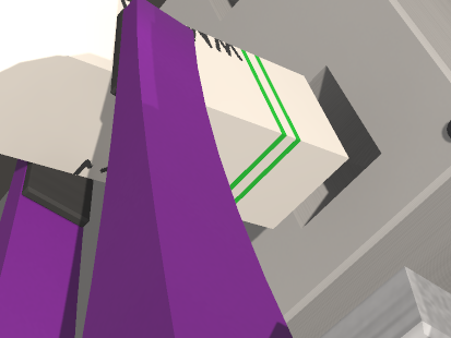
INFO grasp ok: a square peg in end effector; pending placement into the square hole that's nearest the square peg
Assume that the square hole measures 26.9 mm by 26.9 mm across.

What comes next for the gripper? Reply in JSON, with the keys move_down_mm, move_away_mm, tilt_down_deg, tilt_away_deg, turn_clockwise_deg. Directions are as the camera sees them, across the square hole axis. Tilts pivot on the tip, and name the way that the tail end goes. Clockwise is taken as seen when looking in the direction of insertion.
{"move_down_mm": -2.6, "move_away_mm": 6.6, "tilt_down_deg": 3, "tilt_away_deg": -2, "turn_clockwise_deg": 0}

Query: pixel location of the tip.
[288, 150]

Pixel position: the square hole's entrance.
[314, 145]

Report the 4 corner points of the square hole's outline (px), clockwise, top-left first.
[326, 65], [381, 153], [301, 229], [255, 138]

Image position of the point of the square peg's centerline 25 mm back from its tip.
[204, 120]

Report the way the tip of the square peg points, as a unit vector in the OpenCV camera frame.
[0.76, 0.35, 0.55]

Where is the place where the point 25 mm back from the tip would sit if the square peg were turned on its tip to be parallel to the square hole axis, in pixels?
[204, 128]

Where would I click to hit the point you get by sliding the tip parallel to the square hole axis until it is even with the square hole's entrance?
[333, 162]

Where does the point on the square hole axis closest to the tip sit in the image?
[270, 133]

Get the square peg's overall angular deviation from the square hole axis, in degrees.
4.0
